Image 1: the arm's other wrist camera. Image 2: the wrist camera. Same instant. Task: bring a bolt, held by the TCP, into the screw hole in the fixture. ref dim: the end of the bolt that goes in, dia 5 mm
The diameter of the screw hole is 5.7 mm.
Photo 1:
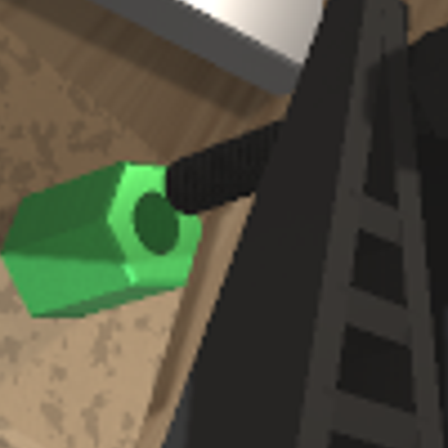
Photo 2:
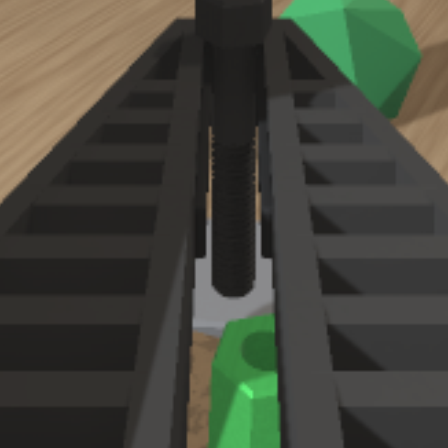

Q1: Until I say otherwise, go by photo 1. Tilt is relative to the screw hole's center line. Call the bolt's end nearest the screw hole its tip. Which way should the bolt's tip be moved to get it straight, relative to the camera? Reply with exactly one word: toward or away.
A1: toward
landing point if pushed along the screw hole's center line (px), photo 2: (230, 348)
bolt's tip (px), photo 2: (233, 283)
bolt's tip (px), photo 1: (183, 188)
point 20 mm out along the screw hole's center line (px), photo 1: (329, 165)
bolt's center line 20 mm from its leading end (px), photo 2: (233, 105)
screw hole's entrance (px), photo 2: (265, 350)
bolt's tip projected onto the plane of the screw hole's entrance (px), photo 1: (123, 208)
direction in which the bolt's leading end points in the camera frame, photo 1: [-0.76, 0.35, 0.55]
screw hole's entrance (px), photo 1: (156, 222)
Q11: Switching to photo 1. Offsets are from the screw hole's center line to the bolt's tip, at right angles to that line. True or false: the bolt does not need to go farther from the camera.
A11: False
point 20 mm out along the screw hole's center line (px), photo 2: (273, 172)
